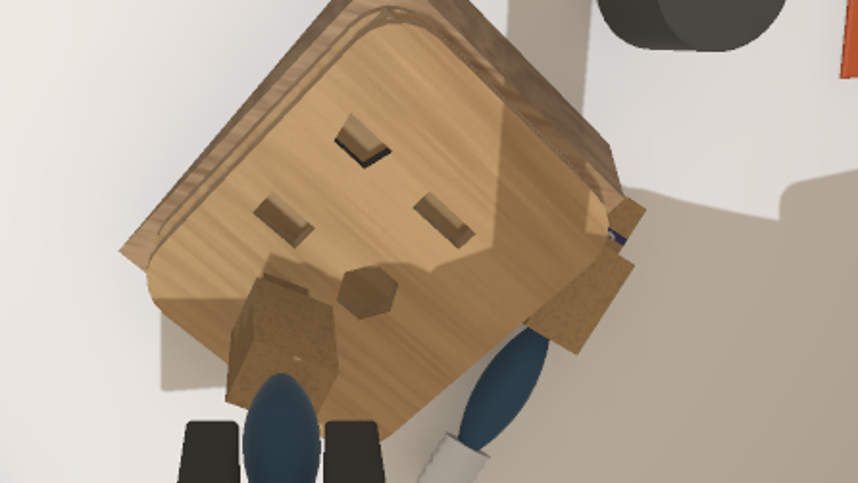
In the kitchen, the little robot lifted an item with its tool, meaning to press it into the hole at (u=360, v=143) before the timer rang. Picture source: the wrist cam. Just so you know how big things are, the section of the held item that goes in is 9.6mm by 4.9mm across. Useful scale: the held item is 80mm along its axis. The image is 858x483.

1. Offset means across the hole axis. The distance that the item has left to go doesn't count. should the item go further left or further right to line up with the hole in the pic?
further right

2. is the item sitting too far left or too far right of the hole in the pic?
too far left

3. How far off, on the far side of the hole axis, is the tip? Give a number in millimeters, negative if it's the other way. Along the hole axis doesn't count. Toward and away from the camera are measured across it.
+27.9

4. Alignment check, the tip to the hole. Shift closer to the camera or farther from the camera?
closer

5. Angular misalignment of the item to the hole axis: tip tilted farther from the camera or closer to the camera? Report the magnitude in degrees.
0°

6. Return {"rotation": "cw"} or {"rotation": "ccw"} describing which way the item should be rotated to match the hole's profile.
{"rotation": "cw"}

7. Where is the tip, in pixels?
(281, 290)

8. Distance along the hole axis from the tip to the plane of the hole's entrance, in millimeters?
1.7 mm

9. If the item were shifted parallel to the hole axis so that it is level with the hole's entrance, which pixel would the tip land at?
(281, 286)

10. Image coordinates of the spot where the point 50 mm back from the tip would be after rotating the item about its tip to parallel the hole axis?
(281, 436)
